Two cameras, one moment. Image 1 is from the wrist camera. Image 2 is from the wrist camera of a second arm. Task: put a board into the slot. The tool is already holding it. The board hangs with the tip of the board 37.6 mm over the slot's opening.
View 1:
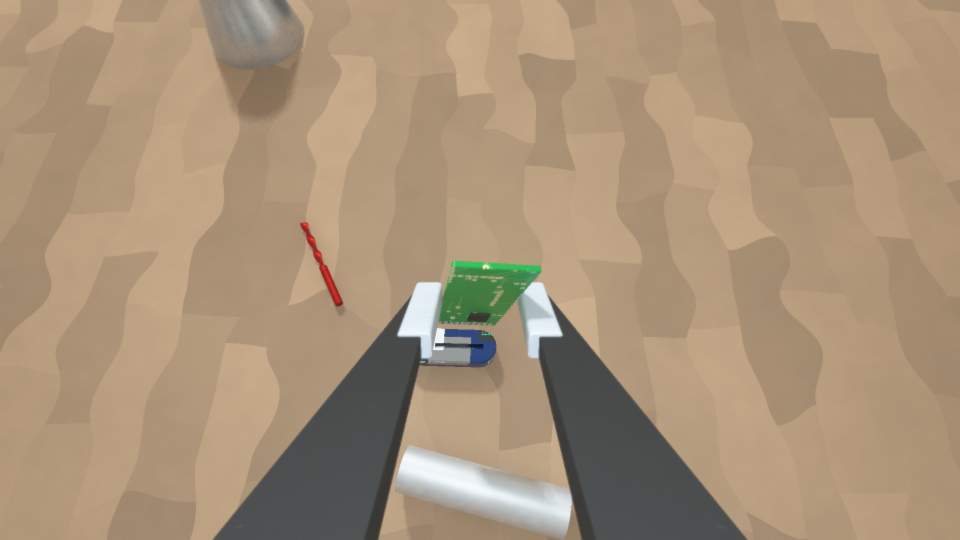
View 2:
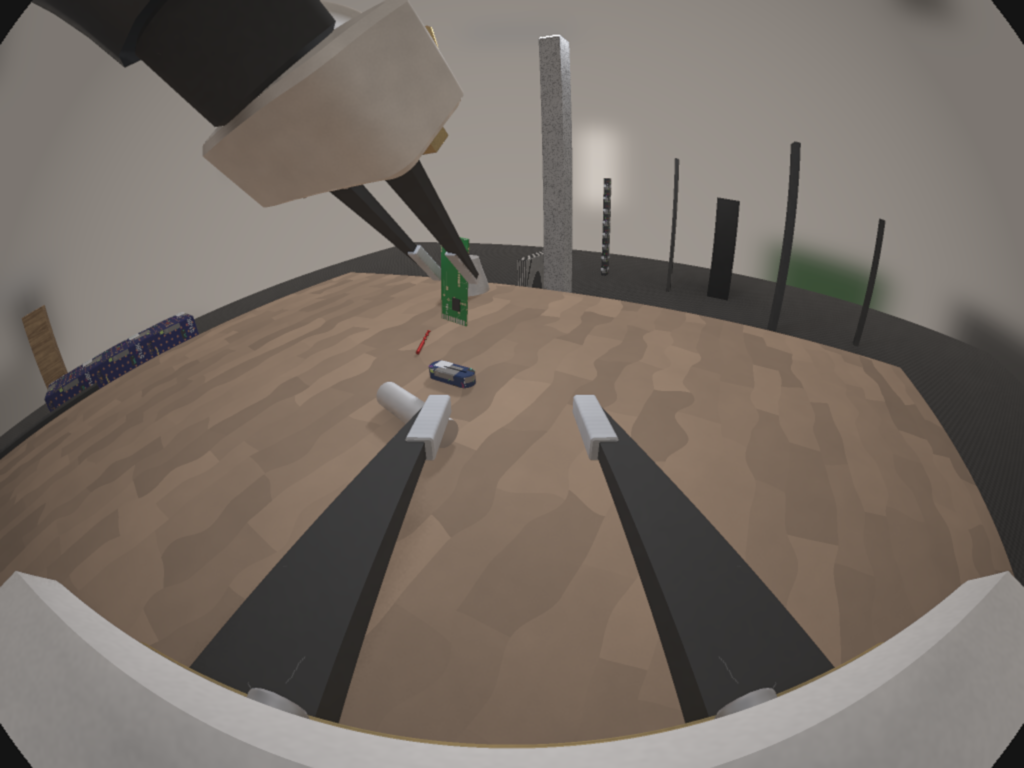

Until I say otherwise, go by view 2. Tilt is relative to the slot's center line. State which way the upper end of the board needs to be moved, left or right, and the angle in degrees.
Left, 5 degrees
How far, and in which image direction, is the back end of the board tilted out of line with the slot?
5° to the right
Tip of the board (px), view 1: [465, 322]
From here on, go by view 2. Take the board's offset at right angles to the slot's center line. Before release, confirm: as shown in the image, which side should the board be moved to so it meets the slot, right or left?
Left
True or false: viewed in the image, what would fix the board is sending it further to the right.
False
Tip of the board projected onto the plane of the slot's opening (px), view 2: [459, 370]
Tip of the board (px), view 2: [454, 322]
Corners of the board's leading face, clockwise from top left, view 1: [436, 319], [494, 321], [494, 325], [436, 323]
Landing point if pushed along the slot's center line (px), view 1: [468, 346]
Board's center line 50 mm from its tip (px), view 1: [489, 280]
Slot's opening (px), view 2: [454, 369]
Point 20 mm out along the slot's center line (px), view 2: [452, 344]
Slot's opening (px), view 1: [459, 345]
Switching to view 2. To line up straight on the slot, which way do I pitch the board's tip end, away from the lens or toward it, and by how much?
Toward the lens, 8°
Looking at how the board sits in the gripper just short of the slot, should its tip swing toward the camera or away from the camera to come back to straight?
Its tip should swing 8° toward the camera.
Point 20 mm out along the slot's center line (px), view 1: [456, 334]
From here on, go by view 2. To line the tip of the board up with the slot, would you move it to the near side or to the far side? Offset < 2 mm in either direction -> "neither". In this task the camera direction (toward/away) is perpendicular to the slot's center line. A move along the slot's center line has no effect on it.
Far side
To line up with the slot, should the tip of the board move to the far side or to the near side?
Far side
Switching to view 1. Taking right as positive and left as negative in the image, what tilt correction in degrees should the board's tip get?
9°
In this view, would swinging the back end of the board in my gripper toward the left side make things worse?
No
